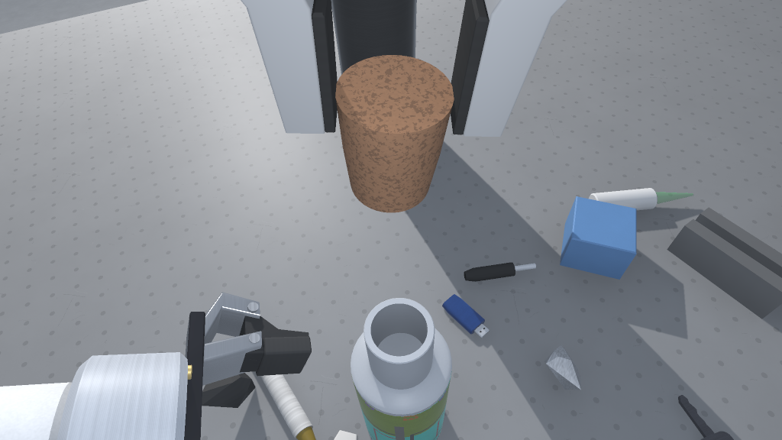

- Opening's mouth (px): x=399, y=328
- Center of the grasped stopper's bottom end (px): x=390, y=180
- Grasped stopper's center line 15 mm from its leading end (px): x=392, y=140
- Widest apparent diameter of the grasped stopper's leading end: 79 px
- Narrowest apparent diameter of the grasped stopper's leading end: 61 px
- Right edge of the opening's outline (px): x=427, y=327
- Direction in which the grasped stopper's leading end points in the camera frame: [-0.04, 0.57, 0.82]
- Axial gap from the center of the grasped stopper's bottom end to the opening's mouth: 90.8 mm
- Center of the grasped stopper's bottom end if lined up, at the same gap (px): x=389, y=176
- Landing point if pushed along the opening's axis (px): x=399, y=332
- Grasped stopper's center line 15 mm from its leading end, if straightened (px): x=387, y=136
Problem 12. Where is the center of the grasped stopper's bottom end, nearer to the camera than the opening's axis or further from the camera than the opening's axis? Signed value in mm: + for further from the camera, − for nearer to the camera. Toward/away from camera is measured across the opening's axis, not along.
-1.6
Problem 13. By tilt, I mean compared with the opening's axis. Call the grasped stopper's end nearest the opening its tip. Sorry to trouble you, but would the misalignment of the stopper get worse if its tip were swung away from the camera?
Yes
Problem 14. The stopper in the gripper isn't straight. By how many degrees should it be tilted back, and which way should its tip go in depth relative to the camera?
5°, tip toward the camera
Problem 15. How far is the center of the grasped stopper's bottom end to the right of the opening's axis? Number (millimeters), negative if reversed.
0.0
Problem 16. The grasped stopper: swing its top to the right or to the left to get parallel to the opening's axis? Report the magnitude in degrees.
Left, 4°
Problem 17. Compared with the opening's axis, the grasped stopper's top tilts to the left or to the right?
Right
